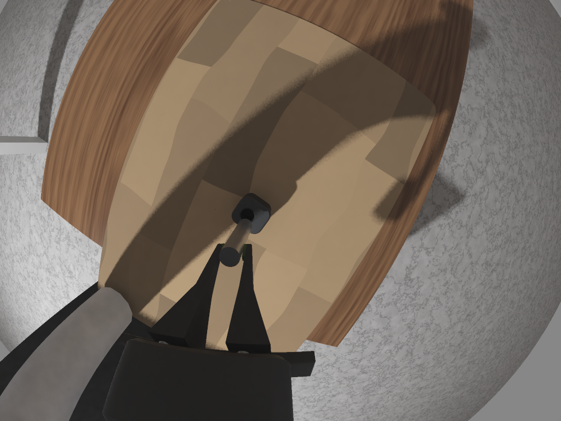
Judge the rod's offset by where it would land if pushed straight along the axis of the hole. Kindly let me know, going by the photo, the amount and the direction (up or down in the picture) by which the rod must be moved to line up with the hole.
Up, 6 mm

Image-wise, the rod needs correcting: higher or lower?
Higher

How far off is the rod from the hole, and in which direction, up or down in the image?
6 mm down
